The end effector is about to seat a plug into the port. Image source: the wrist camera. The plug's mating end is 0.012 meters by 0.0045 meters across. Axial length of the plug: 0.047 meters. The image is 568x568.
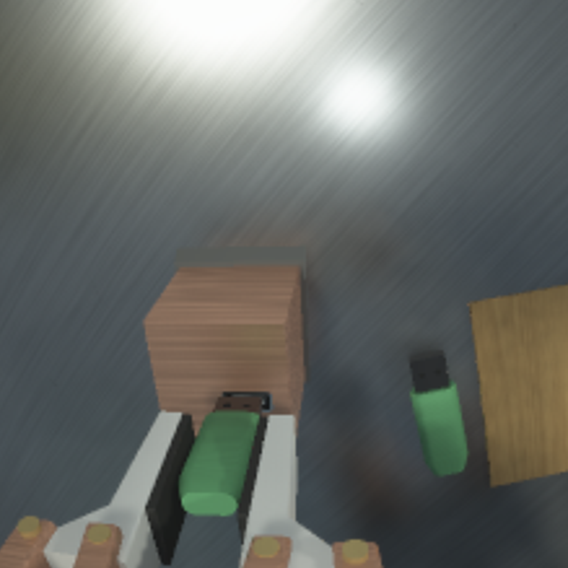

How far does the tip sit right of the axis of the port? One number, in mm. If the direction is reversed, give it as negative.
-1.6
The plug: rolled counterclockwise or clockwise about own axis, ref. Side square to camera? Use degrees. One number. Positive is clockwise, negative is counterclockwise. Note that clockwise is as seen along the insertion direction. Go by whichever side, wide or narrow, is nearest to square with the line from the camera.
-20
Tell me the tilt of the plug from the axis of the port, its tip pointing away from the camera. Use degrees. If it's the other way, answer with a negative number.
+9
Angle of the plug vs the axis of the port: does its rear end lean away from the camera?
No
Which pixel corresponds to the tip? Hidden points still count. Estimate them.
(240, 403)
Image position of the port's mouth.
(247, 401)
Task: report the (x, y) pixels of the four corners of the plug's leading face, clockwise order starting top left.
(218, 396), (262, 396), (262, 411), (219, 411)
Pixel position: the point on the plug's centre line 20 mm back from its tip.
(229, 439)
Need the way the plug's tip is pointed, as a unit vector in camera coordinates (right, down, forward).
[-0.01, -0.34, 0.94]
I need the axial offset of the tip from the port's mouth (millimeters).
2.6
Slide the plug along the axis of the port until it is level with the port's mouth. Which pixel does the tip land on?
(242, 398)
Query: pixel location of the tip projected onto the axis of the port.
(245, 406)
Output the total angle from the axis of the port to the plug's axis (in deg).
9
